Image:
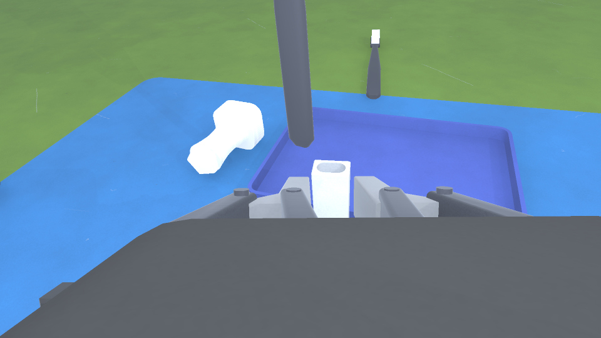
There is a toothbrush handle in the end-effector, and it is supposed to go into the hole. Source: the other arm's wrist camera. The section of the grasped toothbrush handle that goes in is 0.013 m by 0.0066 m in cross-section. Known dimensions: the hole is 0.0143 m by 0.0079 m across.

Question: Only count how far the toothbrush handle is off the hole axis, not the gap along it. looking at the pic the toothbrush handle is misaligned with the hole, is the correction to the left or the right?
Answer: to the right
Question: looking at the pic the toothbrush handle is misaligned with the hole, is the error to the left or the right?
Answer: to the left
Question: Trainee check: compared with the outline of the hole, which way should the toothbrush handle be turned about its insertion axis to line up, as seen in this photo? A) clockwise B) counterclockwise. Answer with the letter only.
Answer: B
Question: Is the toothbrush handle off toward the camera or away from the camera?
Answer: away from the camera
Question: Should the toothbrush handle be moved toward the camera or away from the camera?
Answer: toward the camera
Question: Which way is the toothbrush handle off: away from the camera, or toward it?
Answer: away
